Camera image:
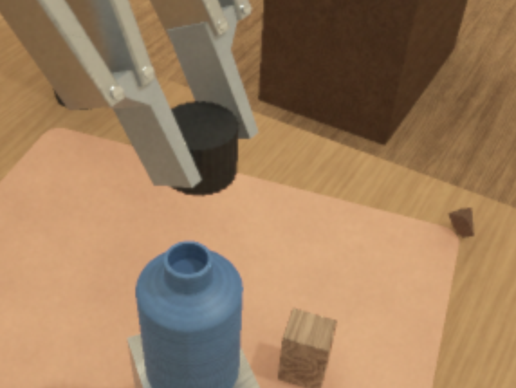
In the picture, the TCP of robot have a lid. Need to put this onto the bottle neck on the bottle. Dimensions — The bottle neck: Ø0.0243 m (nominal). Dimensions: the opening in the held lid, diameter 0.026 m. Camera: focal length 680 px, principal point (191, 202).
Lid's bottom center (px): (199, 170)
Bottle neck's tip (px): (187, 258)
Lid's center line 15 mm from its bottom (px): (199, 141)
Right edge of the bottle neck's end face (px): (211, 257)
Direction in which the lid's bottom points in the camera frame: [0.02, 0.71, 0.70]
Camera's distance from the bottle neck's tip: 33.4 cm
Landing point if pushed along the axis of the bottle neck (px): (201, 275)
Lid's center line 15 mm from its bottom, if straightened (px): (199, 141)

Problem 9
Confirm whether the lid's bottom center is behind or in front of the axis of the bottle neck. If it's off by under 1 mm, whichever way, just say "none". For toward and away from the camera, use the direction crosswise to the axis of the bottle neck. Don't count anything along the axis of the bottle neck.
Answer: In front

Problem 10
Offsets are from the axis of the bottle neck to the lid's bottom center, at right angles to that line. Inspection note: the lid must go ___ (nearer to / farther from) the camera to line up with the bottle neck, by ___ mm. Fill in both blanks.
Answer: Farther from, 11 mm
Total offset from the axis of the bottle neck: 12 mm
